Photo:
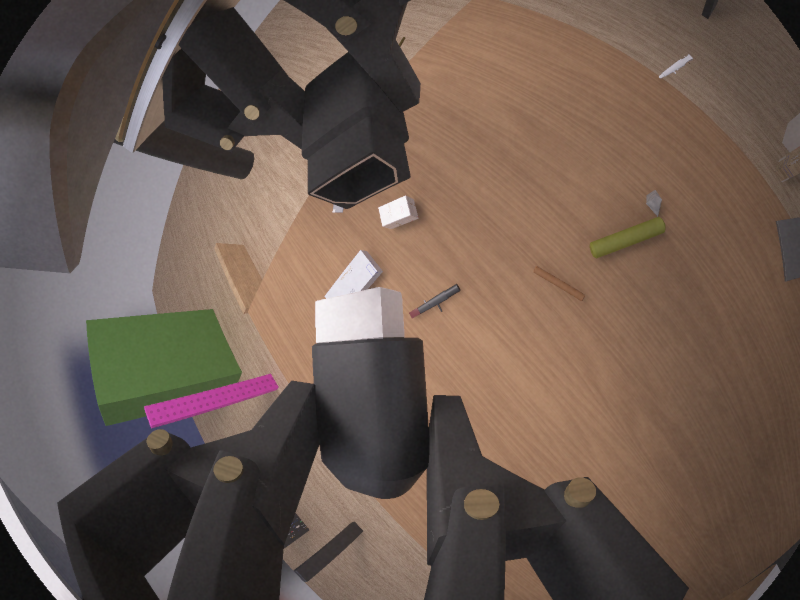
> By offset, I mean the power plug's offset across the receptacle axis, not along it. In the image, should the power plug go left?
No
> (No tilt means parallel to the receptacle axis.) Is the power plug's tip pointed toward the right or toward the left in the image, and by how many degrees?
Toward the right, 5°
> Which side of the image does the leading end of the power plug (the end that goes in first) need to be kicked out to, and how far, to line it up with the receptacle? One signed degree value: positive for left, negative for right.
5°
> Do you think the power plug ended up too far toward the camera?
No
